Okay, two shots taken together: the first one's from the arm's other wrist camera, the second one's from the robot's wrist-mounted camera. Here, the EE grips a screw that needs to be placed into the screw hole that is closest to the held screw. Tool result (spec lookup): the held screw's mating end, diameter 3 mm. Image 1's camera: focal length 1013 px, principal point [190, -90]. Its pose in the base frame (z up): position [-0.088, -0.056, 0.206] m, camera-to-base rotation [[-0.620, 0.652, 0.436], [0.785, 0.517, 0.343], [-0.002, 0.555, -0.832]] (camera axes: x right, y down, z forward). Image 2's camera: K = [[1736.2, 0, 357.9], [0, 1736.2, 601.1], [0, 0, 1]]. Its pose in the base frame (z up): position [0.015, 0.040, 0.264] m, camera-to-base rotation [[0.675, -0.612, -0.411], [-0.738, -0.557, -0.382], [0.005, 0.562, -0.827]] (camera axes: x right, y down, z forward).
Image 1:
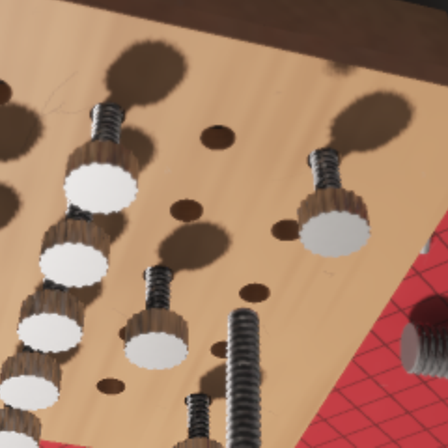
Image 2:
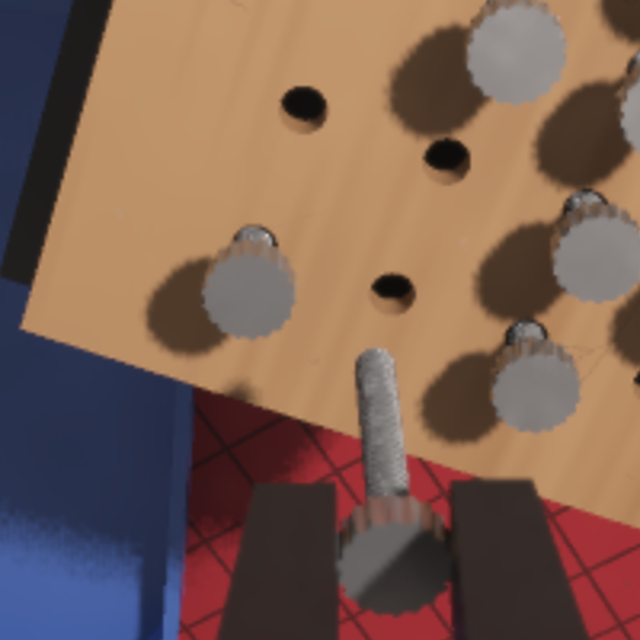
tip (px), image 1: [243, 316]
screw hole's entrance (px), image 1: [218, 138]
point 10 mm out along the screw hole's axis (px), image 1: [220, 213]
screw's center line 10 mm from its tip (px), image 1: [243, 419]
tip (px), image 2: [374, 364]
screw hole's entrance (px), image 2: [392, 294]
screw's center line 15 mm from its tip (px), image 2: [385, 474]
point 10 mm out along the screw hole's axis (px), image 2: [395, 347]
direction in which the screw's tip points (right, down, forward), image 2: [-0.04, -0.60, 0.80]
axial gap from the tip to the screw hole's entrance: 1.94 cm
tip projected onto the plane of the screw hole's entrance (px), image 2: [371, 258]
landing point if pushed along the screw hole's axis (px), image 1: [236, 157]
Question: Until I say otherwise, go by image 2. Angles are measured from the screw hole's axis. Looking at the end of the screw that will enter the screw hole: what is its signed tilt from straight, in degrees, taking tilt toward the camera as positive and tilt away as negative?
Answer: 2.5°
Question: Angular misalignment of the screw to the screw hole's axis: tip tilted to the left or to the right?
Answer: left
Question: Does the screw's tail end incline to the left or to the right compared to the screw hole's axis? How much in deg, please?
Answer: 2.0 degrees right
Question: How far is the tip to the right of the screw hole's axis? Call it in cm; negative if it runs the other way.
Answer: -0.16
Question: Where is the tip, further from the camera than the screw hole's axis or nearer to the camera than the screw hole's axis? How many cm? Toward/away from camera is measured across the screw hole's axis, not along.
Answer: 0.32 cm nearer
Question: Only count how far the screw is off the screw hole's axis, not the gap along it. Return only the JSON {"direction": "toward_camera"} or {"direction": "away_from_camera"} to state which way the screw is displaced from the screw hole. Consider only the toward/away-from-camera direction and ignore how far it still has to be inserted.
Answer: {"direction": "toward_camera"}
